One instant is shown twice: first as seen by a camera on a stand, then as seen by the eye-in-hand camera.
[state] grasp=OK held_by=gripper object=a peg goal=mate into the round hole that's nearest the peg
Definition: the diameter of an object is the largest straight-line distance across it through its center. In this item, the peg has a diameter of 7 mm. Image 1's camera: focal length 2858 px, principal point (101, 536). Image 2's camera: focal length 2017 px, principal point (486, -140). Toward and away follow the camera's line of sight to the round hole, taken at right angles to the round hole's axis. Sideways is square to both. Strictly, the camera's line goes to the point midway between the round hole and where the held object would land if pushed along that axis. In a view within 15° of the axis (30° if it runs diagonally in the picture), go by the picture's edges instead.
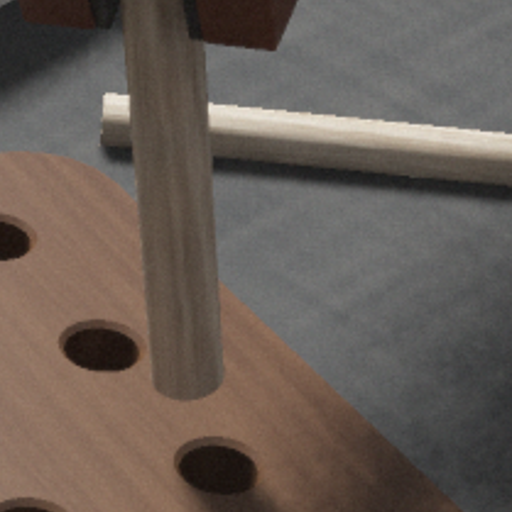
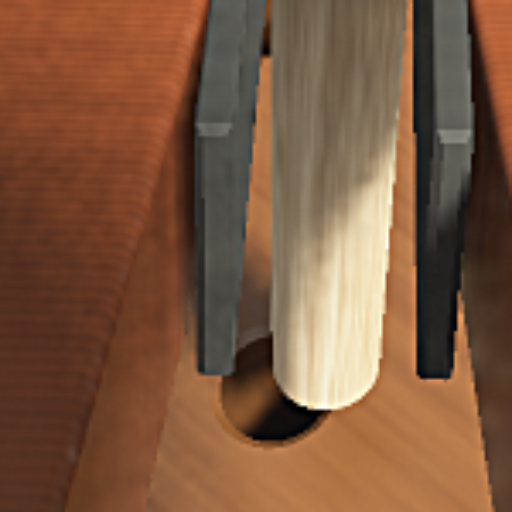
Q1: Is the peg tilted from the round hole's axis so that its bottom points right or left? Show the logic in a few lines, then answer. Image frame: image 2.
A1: Bottom at (325, 360)
30 mm back along its center line: (335, 96)
If it were straight, that would be at (259, 151)
The difference has a component of 91.0 px right
At about 18.59 px/mm, that's 91.0 / 18.59 = 4.9 mm
Its top leans asin(4.9 / 30) = 9° that way, so its bottom points left
Answer: left
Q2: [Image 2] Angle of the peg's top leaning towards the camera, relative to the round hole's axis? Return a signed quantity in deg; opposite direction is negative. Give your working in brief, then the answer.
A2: Bottom at (325, 360)
30 mm back along its center line: (335, 96)
If it were straight, that would be at (259, 151)
The difference has a component of 29.5 px away from the camera
At about 16.21 px/mm, that's 29.5 / 16.21 = 1.8 mm
Its top leans asin(1.8 / 30) = 3° that way, so its bottom points towards the camera
Answer: -3
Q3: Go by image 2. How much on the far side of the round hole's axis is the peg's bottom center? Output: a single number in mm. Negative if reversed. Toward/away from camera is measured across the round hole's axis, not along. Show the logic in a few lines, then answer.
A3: Image 2: bottom at (325, 360), round hole at (274, 384)
Image 1: bottom at (187, 376), round hole at (219, 465)
Let g be the gap along the axis, d the offset away from image 2's camera, and s the offset to the right in image 2
s ≈ 3.8 mm
In image 2 it looks 0.1 mm out along the axis: 0.38 g + 0.92 d - 0.03 s = 0.1
In image 1 it looks 8.0 mm out along the axis: 0.78 g - 0.61 d - 0.1 s = 8.0
Solving: g = 8.3 mm, d = -3.2 mm
Answer: -3.2
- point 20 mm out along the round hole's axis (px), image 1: (243, 299)
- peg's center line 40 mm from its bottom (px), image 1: (163, 30)
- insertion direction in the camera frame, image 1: [-0.09, 0.76, 0.64]
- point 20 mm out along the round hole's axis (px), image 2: (228, 266)
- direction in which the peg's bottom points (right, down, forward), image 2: [-0.08, 0.67, 0.74]
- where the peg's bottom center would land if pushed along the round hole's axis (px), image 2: (340, 405)
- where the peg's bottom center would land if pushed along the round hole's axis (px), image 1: (178, 443)
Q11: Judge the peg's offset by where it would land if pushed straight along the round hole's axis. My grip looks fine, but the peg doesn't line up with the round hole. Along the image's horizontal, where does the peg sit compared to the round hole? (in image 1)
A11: To the left of it.
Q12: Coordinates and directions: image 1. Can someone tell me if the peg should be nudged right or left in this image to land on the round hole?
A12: It should be nudged right.
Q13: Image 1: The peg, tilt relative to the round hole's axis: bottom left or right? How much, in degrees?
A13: right, 9°
